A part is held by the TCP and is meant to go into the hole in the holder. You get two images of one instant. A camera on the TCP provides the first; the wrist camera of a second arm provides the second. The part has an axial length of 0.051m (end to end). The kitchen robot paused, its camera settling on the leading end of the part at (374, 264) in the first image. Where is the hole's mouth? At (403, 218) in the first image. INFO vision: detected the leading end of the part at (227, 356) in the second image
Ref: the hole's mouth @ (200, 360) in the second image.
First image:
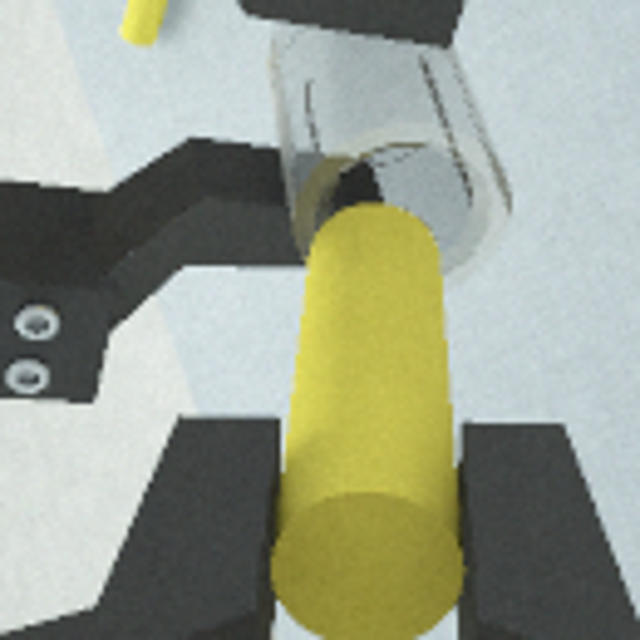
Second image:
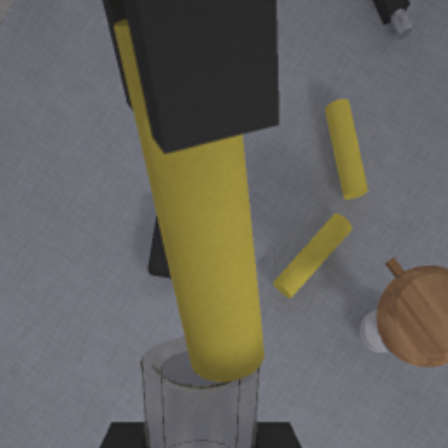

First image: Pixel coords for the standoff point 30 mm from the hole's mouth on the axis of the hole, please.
(459, 422)
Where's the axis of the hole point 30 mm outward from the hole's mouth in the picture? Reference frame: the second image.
(200, 188)
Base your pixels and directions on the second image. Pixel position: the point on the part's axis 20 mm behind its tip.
(210, 256)
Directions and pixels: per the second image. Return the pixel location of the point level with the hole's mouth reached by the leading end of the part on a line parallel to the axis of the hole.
(227, 365)
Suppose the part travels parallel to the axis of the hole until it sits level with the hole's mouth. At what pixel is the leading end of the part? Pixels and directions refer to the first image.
(371, 253)
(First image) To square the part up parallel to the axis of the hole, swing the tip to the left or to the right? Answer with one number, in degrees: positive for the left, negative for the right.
6
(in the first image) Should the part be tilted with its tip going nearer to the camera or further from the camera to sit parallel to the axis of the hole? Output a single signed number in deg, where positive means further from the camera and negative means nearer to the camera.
-14
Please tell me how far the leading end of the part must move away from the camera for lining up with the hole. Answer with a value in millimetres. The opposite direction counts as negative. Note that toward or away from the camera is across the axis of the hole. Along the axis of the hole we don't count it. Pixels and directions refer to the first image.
-3.3
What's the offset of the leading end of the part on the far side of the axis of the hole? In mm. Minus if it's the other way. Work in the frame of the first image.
3.3
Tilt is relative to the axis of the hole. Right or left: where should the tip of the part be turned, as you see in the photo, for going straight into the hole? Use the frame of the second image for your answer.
left
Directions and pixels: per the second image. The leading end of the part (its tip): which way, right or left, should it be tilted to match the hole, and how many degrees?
Left, 9°
